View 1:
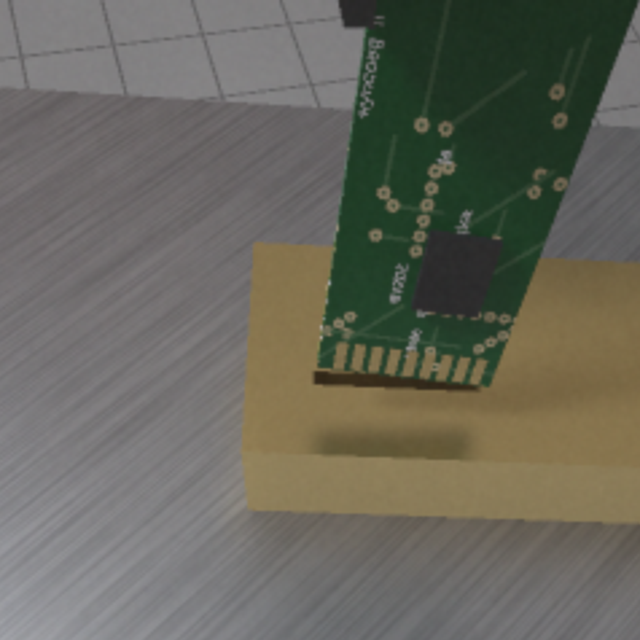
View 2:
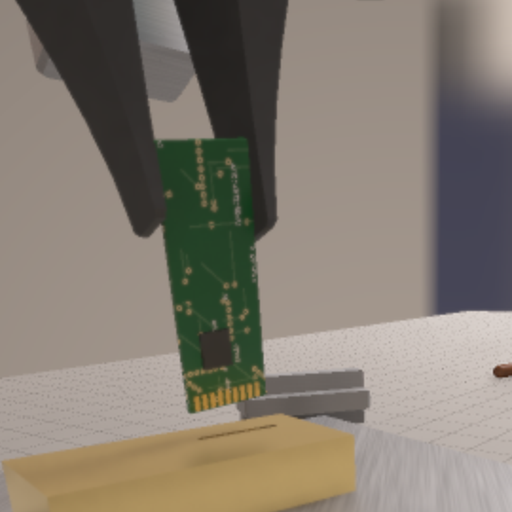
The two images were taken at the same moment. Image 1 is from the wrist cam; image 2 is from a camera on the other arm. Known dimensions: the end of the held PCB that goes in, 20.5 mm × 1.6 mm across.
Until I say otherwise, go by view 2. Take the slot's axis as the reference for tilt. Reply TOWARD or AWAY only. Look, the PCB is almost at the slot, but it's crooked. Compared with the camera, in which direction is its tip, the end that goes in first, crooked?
AWAY
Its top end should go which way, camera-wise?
Away from the camera.
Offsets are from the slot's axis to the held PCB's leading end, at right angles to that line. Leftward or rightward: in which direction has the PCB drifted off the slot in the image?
Leftward
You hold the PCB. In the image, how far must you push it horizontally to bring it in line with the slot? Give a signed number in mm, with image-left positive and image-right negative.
-1.8 mm
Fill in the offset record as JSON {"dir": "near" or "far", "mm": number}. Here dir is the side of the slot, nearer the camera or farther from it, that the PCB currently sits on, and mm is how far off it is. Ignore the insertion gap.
{"dir": "far", "mm": 3.4}
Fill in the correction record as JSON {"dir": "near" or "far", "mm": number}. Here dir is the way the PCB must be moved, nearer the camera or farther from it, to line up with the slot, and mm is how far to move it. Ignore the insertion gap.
{"dir": "near", "mm": 3.4}
